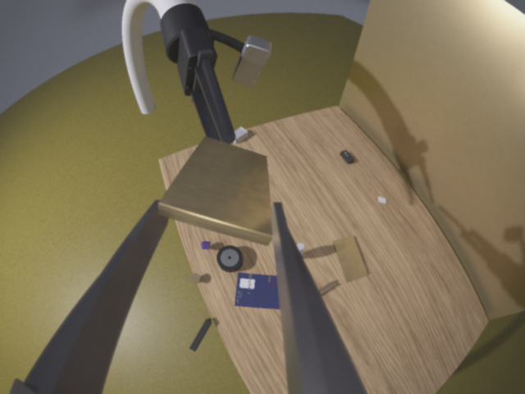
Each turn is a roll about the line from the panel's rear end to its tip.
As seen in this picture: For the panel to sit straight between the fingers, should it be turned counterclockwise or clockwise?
counterclockwise
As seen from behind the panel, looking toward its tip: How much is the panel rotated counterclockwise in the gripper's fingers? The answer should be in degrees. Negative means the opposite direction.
-17.8
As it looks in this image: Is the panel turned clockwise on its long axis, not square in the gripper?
yes
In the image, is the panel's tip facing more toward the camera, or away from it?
away
